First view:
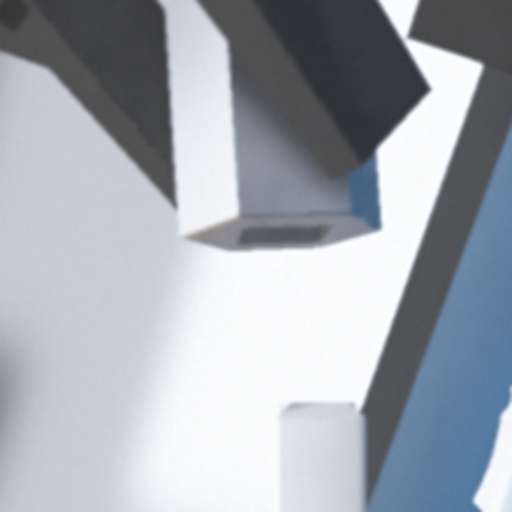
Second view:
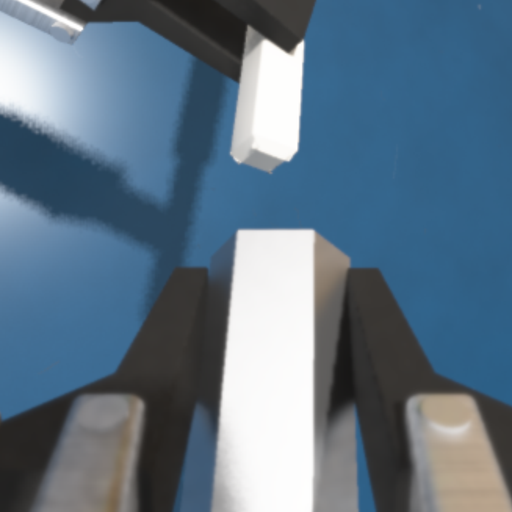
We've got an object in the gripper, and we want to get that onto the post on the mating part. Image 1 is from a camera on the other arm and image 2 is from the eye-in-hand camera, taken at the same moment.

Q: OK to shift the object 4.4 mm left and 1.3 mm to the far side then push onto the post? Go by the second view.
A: No. Swing the object's rear end 2.8° to the far side, pivoting on its leading end. Roll it 5.7° clockwise, as seen from its rear end. Then make that move, and slide it straight on.
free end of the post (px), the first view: (316, 401)
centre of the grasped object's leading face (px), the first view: (283, 235)
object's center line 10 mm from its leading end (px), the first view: (278, 146)
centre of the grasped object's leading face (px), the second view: (279, 255)
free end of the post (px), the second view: (262, 161)
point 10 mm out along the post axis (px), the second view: (257, 210)
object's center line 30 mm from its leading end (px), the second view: (270, 467)
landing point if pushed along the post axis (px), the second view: (286, 159)
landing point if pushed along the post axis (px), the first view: (285, 401)
